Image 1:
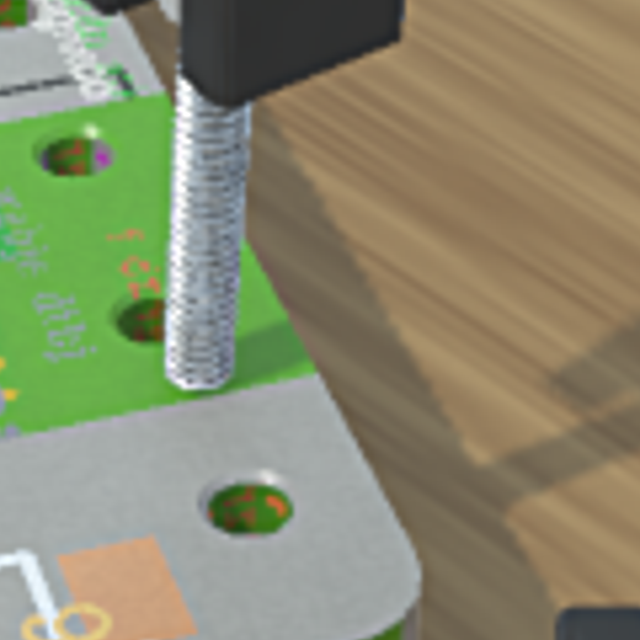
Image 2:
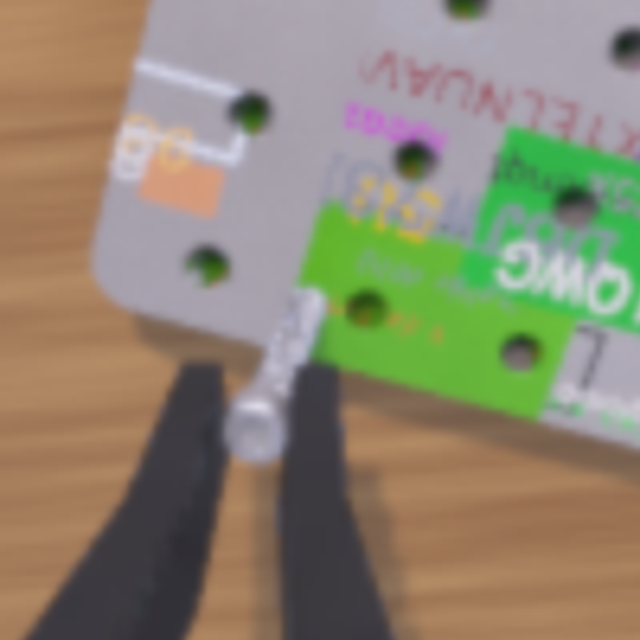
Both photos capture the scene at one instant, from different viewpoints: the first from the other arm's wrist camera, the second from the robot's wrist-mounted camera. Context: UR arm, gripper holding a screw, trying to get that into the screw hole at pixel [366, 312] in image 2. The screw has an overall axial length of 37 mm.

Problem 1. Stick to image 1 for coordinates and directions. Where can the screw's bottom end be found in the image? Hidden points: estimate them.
(198, 368)
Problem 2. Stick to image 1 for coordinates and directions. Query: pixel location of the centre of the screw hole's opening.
(157, 315)
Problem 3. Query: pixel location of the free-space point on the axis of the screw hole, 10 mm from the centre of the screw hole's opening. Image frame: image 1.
(153, 200)
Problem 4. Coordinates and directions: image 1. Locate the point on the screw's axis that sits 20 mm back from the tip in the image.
(211, 146)
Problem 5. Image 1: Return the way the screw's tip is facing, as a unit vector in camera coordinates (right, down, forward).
[-0.03, 0.69, 0.72]
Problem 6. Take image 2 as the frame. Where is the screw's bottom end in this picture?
(307, 303)
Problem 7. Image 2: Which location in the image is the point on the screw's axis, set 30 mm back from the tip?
(265, 406)
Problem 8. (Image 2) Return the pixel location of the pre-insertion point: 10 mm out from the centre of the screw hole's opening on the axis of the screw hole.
(365, 344)
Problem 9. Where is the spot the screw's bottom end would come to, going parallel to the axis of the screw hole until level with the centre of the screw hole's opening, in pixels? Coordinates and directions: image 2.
(308, 300)
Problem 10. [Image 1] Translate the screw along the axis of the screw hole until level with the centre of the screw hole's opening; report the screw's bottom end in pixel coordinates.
(198, 378)
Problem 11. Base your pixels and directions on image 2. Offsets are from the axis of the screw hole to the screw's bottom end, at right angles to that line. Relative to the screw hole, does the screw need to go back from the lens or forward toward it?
Back from the lens, 1.0 mm.
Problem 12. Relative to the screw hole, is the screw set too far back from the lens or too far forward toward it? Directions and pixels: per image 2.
Too far forward toward the lens, 1.0 mm.
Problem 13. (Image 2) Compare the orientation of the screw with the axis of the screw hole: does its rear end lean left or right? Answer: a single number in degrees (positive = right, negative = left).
-6.4
